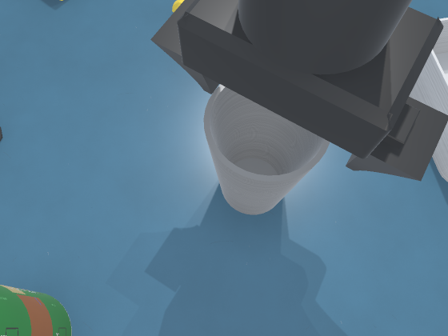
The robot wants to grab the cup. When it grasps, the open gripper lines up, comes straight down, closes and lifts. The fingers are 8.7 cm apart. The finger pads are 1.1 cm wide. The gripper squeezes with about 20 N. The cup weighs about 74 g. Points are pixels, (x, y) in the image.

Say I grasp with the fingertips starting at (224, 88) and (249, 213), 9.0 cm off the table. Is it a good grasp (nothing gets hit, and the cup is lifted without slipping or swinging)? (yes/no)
yes
